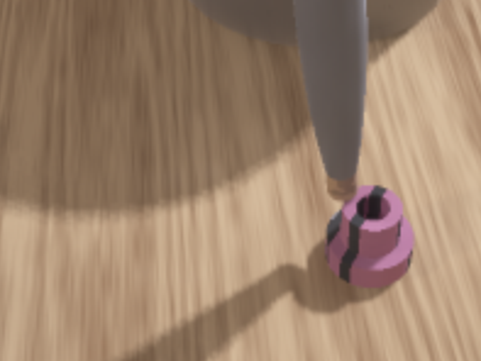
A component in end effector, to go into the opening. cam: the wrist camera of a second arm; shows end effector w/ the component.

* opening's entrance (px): [372, 207]
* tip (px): [342, 190]
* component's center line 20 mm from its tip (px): [335, 88]
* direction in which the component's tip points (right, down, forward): [0.11, 0.70, 0.70]
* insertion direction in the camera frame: [0.02, 0.75, 0.67]
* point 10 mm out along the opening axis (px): [377, 155]
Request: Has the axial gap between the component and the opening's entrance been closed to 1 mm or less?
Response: yes
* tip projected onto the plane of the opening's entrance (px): [342, 191]
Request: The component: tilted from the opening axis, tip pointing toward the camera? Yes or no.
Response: no
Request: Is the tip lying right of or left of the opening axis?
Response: left
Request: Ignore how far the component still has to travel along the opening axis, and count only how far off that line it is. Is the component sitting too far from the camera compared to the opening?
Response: Yes
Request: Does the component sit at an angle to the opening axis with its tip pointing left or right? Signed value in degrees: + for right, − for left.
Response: 5
